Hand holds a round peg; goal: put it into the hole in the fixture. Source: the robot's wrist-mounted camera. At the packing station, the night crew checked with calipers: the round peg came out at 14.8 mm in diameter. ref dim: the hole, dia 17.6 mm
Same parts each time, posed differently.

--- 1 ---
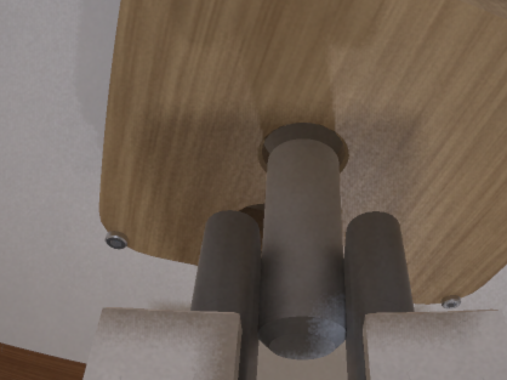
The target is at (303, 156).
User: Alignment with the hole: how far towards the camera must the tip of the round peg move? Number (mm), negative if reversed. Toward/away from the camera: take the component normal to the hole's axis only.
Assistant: 0.0

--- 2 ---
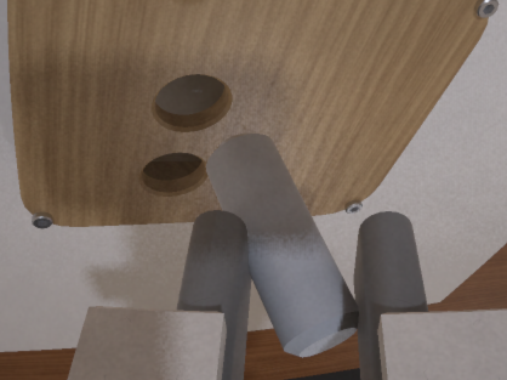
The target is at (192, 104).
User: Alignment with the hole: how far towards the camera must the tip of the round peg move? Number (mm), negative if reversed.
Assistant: -5.9

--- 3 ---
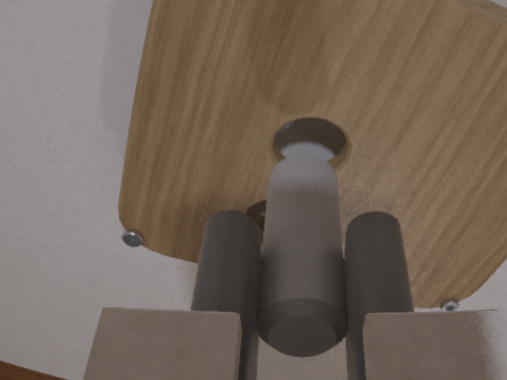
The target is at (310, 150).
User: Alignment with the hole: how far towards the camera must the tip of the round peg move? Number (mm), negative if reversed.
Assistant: -1.0

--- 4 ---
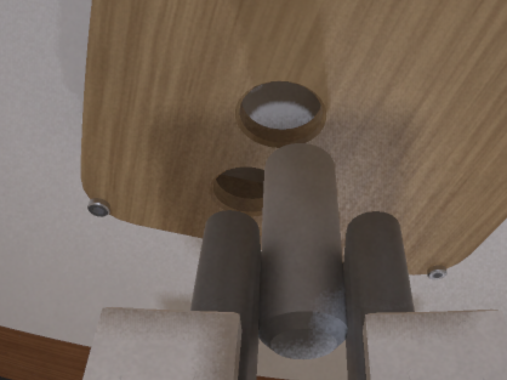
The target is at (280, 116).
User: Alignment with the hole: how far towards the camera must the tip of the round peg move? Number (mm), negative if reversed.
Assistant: 7.4

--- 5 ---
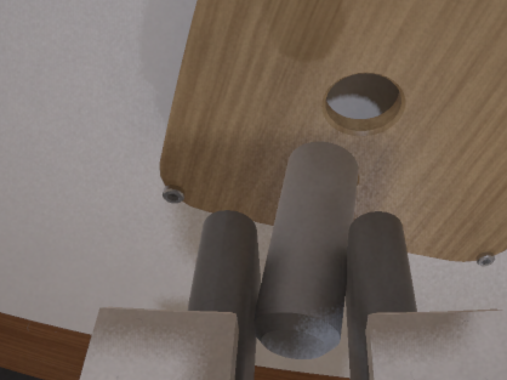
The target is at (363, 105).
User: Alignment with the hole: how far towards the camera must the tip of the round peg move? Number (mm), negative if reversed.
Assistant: 1.4

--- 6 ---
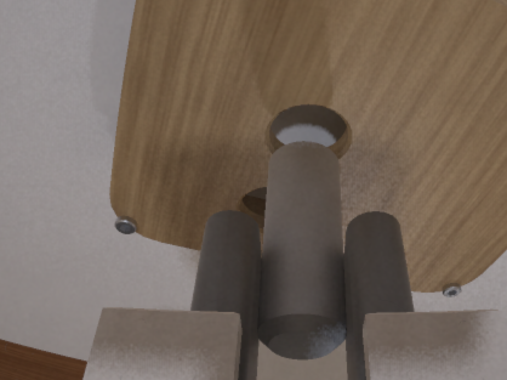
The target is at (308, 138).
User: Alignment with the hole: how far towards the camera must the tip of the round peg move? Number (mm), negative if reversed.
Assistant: 0.0

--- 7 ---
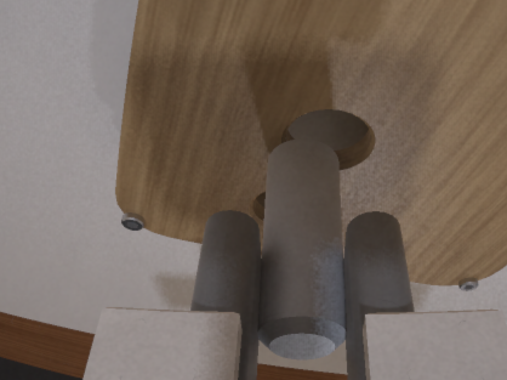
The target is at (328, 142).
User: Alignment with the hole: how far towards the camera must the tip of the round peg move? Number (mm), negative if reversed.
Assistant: 4.2

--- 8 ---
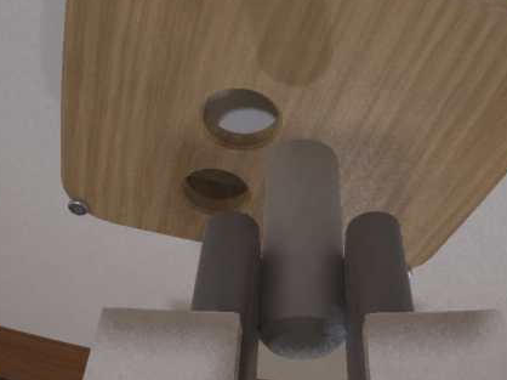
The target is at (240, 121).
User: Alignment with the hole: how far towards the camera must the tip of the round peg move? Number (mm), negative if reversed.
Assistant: -1.6
